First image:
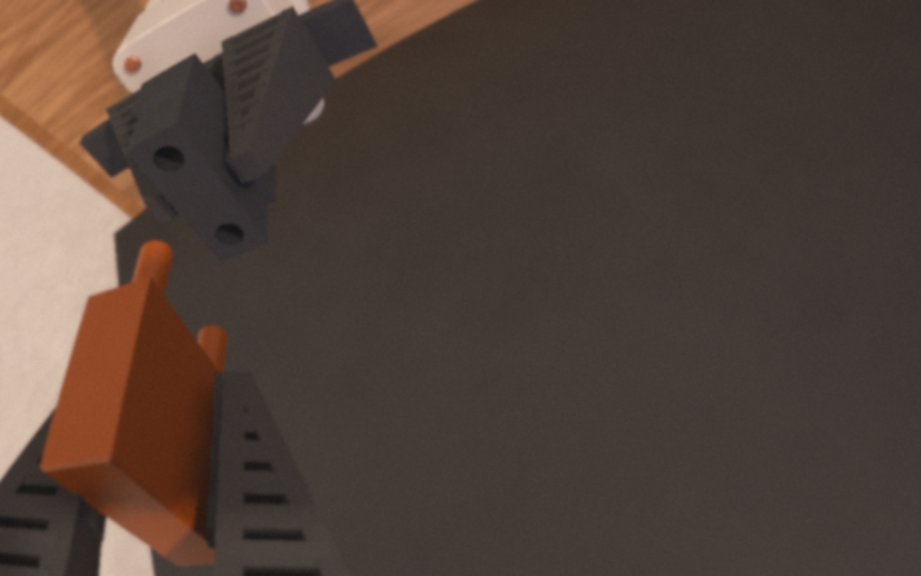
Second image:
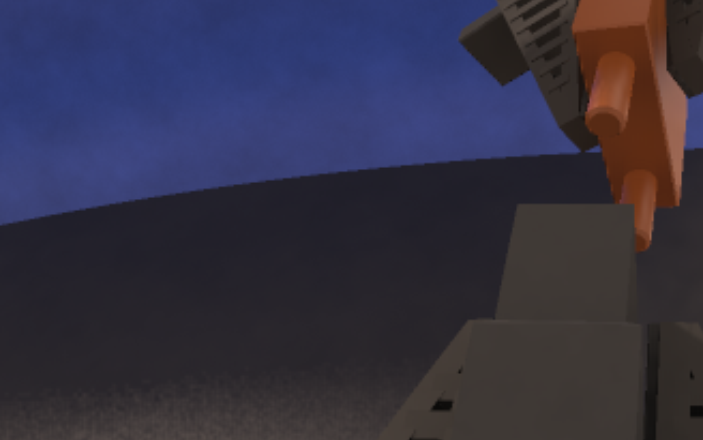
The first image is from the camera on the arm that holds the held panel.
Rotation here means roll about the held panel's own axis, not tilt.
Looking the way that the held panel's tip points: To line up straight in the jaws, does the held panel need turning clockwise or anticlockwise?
Clockwise
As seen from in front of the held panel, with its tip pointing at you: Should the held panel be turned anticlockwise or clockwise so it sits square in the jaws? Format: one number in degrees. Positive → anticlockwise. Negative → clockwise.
25
